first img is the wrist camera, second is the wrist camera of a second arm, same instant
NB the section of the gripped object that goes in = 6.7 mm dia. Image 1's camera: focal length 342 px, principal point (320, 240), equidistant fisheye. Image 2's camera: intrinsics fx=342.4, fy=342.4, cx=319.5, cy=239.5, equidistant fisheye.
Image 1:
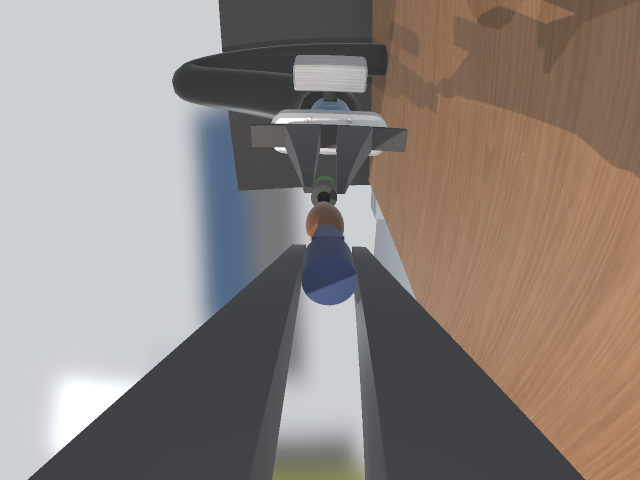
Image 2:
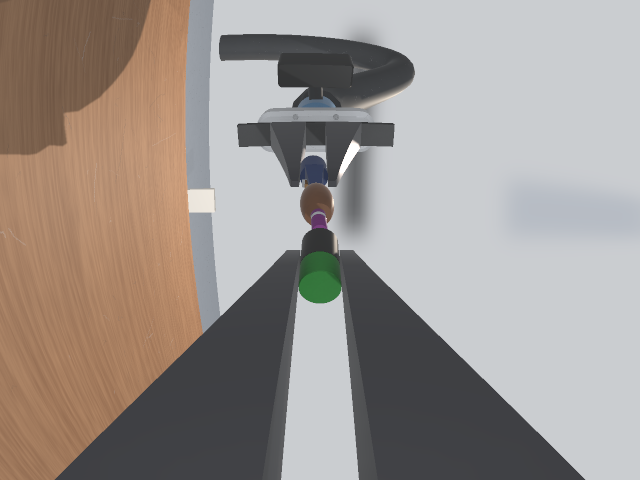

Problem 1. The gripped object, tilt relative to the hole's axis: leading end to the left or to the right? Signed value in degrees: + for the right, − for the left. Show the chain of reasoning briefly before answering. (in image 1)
Leading end at (323, 207)
50 mm back along its center line: (326, 247)
If it were straight, that would be at (319, 247)
The difference has a component of 7.5 px to the right
At about 2.83 px/mm, that's 7.5 / 2.83 = 2.7 mm
Its tail end leans asin(2.7 / 50) = 3° that way, so its leading end points to the left
=> -3
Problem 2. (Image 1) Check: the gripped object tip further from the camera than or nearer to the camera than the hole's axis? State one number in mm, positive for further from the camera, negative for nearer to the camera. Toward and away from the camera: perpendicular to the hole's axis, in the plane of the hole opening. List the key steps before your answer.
Image 1: leading end at (323, 207), hole at (323, 197)
Image 2: leading end at (319, 231), hole at (320, 243)
Let g be the gap along the axis, d the offset away from image 1's camera, and s the offset to the right in image 1
s ≈ 0.2 mm
In image 1 it looks 4.7 mm out along the axis: 0.26 g + 0.97 d = 4.7
In image 2 it looks 4.9 mm out along the axis: 0.54 g - 0.84 d - 0.06 s = 4.9
Solving: g = 11.7 mm, d = 1.7 mm
=> +1.7
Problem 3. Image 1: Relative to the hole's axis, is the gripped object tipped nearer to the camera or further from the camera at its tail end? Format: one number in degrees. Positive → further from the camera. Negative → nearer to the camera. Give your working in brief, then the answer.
Leading end at (323, 207)
50 mm back along its center line: (326, 247)
If it were straight, that would be at (319, 247)
The difference has a component of 0.9 px nearer to the camera
At about 2.6 px/mm, that's 0.9 / 2.6 = 0.3 mm
Its tail end leans asin(0.3 / 50) = 0° that way
=> 0
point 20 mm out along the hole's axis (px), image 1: (322, 208)
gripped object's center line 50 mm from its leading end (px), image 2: (314, 184)
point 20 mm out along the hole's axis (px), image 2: (320, 218)
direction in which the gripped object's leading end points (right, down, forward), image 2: [0.05, 0.53, -0.85]
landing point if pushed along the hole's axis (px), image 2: (319, 247)
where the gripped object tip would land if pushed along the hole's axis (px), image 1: (324, 201)
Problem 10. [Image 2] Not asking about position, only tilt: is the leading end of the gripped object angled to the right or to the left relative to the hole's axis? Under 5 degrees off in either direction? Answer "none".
none
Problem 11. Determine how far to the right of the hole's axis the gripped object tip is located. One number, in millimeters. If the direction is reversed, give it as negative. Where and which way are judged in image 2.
0.0
